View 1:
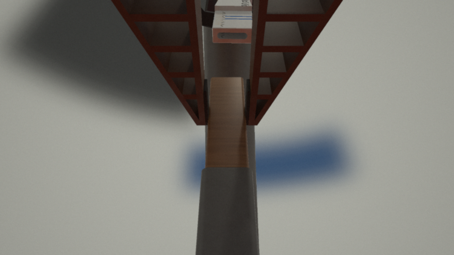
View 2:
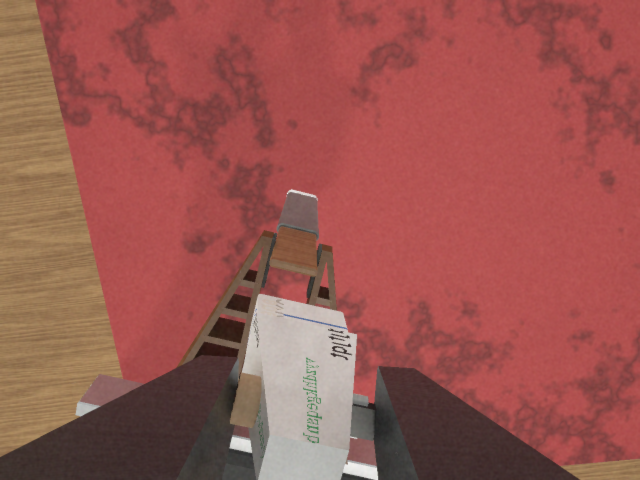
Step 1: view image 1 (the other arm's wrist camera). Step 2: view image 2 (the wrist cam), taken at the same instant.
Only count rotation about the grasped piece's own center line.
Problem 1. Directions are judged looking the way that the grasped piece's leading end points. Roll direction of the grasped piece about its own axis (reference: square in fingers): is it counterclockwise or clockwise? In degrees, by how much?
11° clockwise
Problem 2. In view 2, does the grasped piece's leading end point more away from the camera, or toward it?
Away
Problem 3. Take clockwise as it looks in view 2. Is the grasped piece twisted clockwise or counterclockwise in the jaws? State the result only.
Clockwise
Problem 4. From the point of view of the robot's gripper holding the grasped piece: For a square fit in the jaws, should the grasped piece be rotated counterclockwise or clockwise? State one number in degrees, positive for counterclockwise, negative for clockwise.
+11
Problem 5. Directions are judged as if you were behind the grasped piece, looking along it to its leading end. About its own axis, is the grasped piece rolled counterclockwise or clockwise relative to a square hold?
Clockwise
